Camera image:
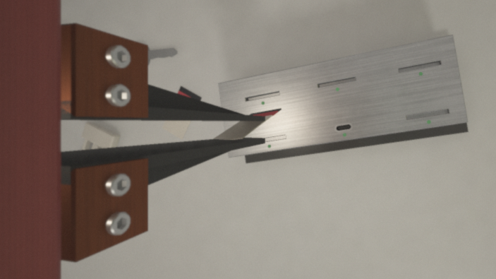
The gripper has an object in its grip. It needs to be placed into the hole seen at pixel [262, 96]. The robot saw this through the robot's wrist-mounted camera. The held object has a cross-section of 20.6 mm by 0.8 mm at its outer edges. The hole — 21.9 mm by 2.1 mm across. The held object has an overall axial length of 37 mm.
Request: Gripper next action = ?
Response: Tilt the object's back end 24 degrees up in the image and 5 degrees towards the camera, pivoting on its tip. Shift the object 0.84 cm up in the image and 0.80 cm away from the camera. Then guide it straight in.
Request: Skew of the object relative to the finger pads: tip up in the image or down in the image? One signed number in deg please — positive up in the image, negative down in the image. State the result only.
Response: 23
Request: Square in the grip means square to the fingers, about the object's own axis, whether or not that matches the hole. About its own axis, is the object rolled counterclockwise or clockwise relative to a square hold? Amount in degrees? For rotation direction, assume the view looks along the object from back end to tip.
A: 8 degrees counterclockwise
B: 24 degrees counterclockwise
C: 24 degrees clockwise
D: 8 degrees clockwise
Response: A
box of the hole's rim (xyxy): [245, 91, 279, 101]
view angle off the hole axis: 25 degrees
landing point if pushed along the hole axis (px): [272, 112]
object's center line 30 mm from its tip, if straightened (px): [239, 109]
